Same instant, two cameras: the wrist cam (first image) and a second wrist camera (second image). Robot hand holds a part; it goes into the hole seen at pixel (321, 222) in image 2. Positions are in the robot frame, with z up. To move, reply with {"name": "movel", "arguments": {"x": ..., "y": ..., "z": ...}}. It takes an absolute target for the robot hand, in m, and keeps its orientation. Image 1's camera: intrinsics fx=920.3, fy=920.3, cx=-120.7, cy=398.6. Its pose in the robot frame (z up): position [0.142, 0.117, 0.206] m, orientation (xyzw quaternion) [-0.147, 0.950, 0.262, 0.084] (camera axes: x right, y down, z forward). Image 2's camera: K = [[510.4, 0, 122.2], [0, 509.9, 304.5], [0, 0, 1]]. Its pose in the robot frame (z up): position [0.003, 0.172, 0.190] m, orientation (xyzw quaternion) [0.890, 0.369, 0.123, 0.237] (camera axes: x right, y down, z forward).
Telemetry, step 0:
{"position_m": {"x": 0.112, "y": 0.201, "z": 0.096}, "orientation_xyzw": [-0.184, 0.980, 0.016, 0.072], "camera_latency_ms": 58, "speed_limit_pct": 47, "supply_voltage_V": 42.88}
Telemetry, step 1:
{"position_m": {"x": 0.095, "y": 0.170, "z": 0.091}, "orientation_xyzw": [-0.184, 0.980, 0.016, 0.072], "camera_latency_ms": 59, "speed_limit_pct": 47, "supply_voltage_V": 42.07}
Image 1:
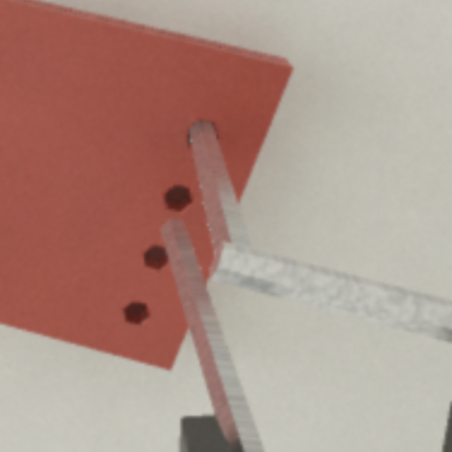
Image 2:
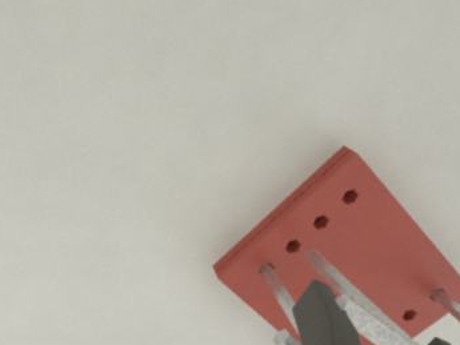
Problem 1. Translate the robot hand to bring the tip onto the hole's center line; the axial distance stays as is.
{"name": "movel", "arguments": {"x": 0.094, "y": 0.180, "z": 0.091}}
